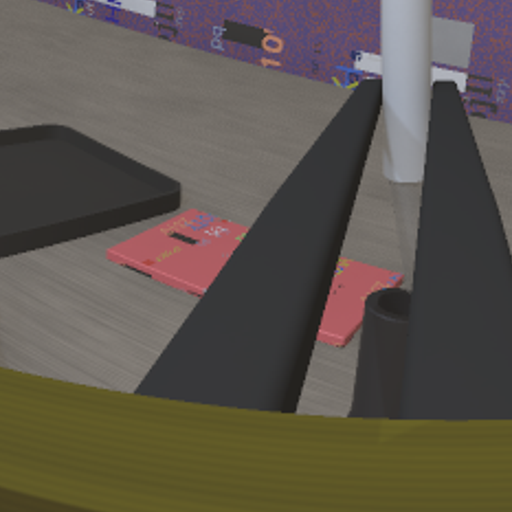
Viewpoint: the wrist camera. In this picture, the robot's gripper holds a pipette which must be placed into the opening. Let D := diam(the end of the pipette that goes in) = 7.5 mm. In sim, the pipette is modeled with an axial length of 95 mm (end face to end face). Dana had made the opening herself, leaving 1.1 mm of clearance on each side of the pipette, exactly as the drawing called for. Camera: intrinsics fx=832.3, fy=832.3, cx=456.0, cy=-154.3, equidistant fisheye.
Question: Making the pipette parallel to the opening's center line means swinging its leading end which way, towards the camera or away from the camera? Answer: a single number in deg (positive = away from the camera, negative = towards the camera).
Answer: -3.8
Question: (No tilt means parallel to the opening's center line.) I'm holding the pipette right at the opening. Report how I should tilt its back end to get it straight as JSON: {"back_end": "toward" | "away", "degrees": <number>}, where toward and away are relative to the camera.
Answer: {"back_end": "away", "degrees": 3.8}
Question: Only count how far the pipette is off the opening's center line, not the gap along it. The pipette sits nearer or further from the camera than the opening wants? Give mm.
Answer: Further, 2.3 mm.
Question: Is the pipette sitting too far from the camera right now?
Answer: Yes
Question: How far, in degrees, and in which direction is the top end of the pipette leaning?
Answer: 8.0° to the left
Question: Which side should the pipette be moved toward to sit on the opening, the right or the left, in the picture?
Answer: left
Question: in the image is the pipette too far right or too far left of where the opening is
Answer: too far right
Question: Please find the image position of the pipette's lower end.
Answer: (410, 291)
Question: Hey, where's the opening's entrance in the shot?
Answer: (402, 303)
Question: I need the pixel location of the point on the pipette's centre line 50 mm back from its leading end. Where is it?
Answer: (406, 49)
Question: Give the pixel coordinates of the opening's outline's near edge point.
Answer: (400, 315)
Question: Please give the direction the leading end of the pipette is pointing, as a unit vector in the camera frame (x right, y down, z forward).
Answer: [0.00, 1.00, 0.00]
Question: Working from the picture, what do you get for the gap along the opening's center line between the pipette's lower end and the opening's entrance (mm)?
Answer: 1.7 mm
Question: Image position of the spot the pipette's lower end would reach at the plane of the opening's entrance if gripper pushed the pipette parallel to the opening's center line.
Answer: (409, 299)
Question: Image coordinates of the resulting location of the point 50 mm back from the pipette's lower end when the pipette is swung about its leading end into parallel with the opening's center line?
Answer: (446, 48)
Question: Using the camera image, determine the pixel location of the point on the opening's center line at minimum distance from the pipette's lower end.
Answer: (403, 296)
